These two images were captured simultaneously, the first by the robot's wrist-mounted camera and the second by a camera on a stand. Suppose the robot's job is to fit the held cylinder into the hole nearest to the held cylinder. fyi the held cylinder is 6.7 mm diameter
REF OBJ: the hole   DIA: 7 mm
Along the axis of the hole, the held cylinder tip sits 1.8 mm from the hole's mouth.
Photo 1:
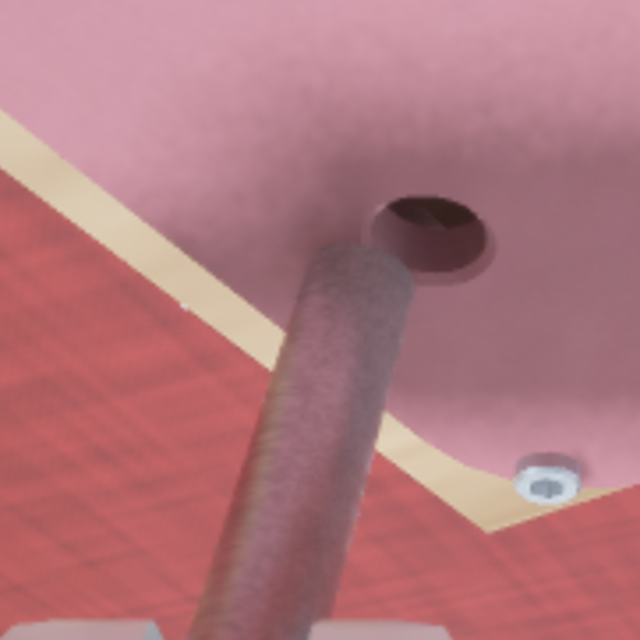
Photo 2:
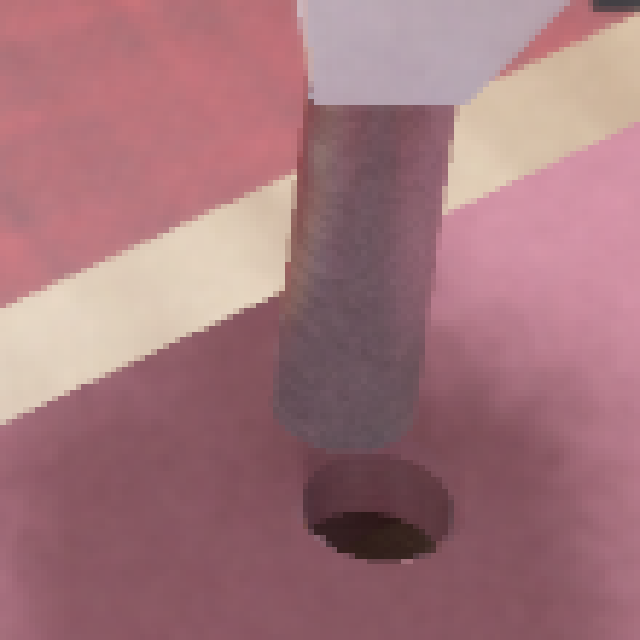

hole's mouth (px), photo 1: (428, 242)
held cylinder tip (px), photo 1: (361, 279)
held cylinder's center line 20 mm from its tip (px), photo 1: (277, 568)
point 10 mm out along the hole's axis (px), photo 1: (413, 374)
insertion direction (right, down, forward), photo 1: [0.00, -0.78, 0.62]
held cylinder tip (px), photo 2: (343, 406)
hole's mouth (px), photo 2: (379, 497)
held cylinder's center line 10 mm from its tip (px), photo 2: (365, 229)
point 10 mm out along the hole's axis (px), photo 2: (403, 336)
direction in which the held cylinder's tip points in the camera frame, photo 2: [-0.04, 0.71, 0.70]
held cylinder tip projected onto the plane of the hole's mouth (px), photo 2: (339, 435)
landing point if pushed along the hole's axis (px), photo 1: (364, 257)

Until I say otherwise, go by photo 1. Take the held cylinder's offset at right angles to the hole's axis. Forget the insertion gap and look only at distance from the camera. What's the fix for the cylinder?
Move it toward the camera.

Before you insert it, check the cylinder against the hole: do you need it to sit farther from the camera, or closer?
Closer
